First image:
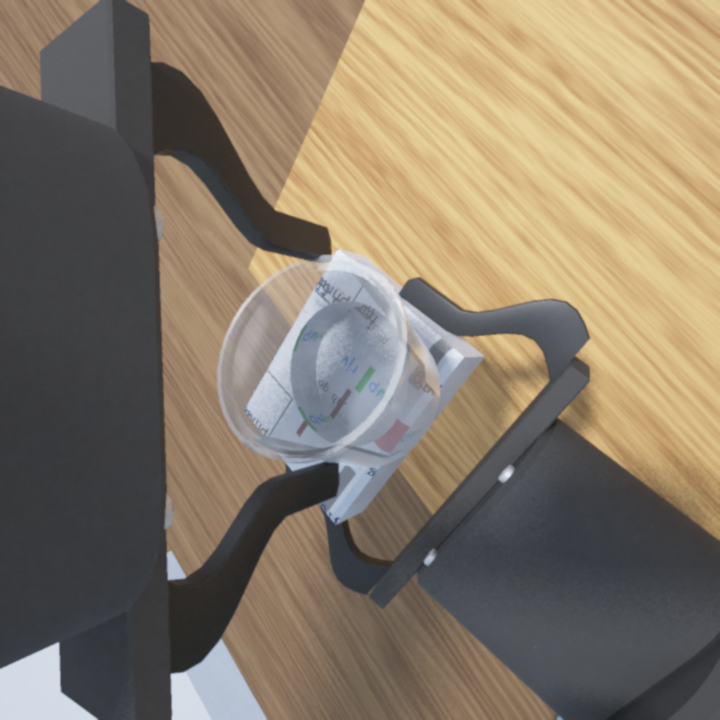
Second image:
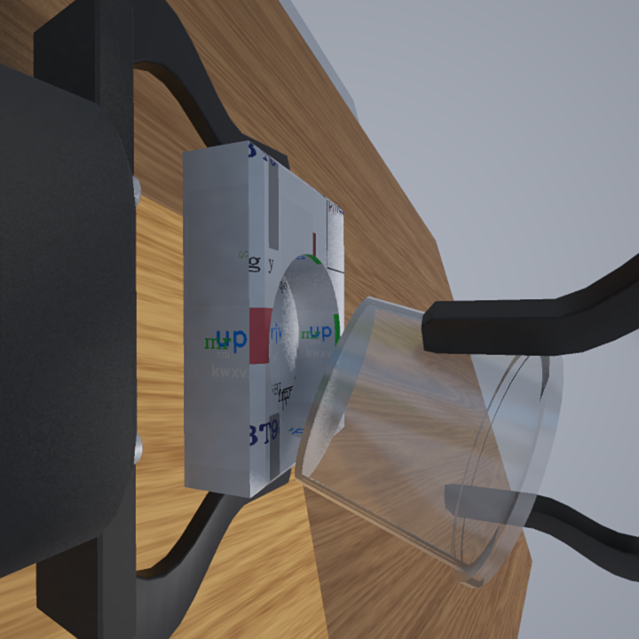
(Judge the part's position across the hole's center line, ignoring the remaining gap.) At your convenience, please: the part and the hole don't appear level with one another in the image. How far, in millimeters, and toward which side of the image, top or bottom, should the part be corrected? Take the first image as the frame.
Toward the top, 6.1 mm

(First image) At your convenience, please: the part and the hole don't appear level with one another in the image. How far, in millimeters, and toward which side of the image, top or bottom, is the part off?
Toward the bottom, 6.1 mm

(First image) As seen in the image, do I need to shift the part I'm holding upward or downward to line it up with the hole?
upward

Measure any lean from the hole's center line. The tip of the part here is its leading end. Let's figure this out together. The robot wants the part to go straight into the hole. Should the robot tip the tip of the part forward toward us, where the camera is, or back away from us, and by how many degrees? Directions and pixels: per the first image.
Forward toward us, 10 degrees.

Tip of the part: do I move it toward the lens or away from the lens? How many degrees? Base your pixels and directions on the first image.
Toward the lens, 10°

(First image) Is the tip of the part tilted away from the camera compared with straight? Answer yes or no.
yes

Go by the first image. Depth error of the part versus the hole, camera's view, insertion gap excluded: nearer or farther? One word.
nearer

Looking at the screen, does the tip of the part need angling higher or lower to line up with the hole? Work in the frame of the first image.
Higher
